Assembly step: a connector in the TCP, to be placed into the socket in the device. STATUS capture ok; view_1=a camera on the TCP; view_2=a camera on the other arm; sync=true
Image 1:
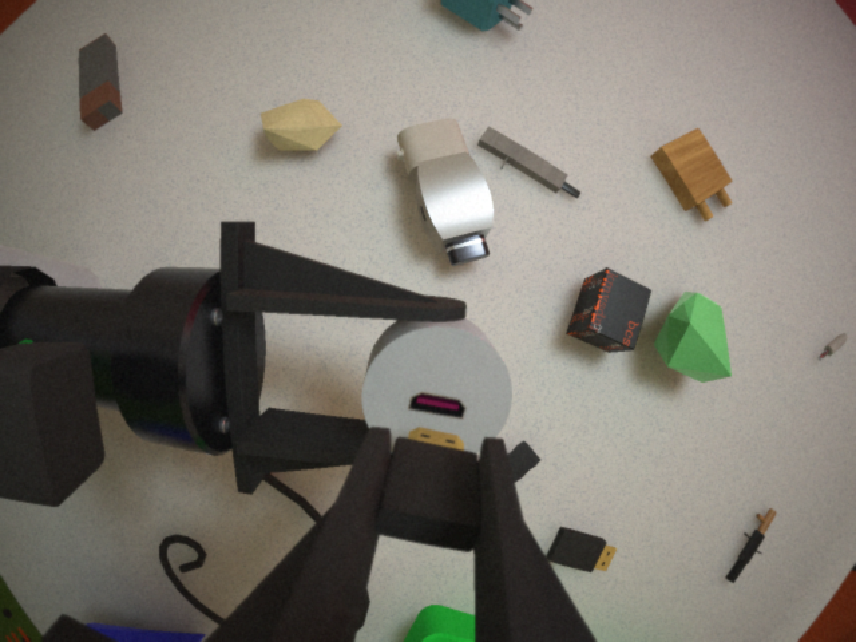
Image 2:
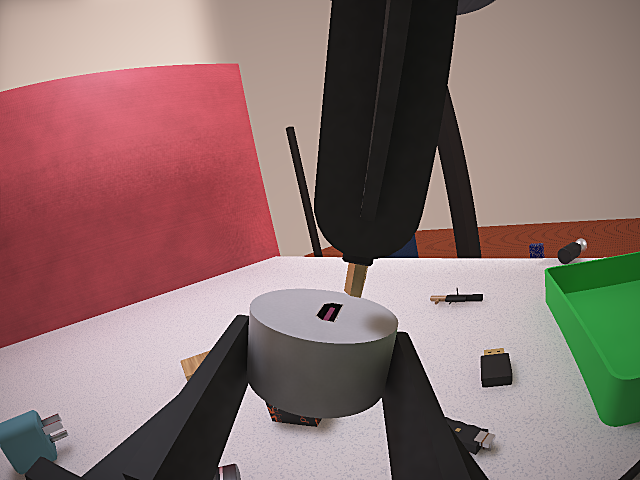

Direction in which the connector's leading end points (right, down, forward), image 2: [-0.13, 0.96, 0.26]
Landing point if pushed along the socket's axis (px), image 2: (350, 314)
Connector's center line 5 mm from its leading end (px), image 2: (358, 268)
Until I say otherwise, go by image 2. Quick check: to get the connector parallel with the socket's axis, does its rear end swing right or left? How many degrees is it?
Left, 1°
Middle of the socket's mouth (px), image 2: (329, 311)
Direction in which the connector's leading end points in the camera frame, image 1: [0.06, -0.24, 0.97]
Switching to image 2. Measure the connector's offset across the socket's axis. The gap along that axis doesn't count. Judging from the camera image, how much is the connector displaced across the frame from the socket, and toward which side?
6 mm toward the right
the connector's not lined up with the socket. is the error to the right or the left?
to the right
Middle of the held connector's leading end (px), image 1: (436, 438)
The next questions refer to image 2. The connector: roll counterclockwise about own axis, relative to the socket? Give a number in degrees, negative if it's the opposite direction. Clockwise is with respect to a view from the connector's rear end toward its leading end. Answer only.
1
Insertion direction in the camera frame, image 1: [-0.06, -0.23, 0.97]
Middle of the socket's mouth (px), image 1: (438, 405)
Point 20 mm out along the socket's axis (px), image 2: (338, 237)
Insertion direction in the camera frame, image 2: [-0.11, 0.98, 0.14]
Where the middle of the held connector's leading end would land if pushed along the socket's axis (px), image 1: (434, 424)
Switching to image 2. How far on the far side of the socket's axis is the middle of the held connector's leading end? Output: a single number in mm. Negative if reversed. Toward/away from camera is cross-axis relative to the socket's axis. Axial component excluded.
0
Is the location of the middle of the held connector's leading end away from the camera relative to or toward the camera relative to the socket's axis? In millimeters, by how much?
0 mm
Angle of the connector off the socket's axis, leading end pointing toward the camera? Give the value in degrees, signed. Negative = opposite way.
-7
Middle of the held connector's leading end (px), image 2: (354, 286)
